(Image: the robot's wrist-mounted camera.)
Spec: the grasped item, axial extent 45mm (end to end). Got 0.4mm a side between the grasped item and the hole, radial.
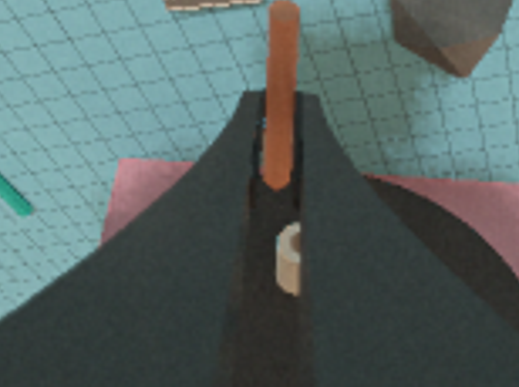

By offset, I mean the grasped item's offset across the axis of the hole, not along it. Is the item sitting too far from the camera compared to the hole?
No

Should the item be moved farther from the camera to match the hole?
Yes

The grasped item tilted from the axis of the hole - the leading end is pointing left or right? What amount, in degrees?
0 deg

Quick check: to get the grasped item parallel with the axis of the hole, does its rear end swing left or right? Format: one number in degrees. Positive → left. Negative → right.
0

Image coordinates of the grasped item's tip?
[276, 186]

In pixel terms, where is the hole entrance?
[302, 242]

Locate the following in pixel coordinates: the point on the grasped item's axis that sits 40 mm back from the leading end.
[283, 35]

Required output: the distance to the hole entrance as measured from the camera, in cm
18.0 cm

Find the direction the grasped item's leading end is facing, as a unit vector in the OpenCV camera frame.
[-0.06, 0.68, 0.73]

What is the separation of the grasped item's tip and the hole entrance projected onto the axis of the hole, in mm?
24.6 mm

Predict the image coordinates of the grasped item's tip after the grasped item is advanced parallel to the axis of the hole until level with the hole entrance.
[273, 253]

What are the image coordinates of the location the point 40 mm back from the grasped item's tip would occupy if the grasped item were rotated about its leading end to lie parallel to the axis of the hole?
[285, 35]

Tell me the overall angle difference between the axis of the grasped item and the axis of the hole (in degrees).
0 deg
